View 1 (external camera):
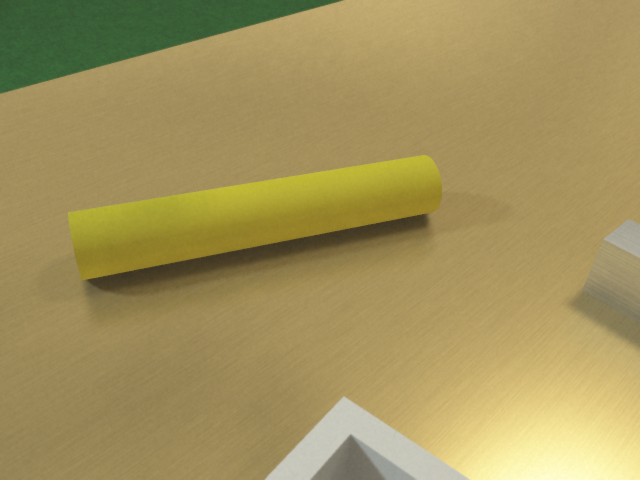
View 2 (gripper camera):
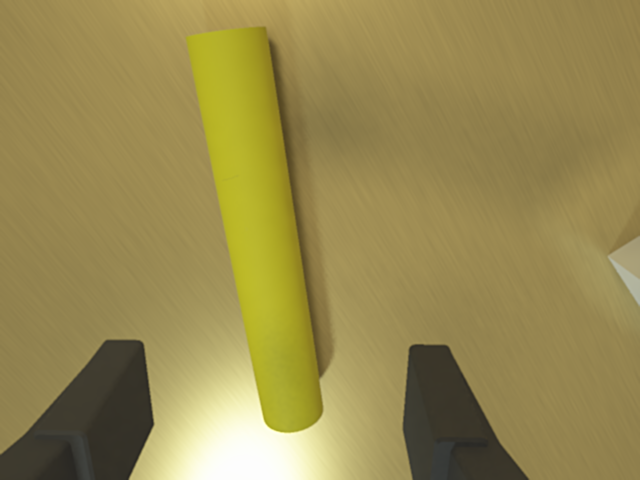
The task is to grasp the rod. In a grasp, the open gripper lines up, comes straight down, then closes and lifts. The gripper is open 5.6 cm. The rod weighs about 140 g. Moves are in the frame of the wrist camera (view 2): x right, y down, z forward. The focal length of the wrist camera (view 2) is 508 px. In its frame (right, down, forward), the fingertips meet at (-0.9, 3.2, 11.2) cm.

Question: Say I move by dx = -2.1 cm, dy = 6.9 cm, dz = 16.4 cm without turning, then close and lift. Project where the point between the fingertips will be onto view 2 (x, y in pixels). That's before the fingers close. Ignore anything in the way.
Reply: (264, 426)

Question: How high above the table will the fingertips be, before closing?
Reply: 1.3 cm

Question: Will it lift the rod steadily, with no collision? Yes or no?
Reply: No

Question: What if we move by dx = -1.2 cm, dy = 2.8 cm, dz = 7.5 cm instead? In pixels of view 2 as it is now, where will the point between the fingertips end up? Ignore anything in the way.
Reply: (261, 403)

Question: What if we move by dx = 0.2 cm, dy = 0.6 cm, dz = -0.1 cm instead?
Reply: (288, 416)

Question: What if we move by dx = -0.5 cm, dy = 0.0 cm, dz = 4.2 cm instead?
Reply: (272, 346)
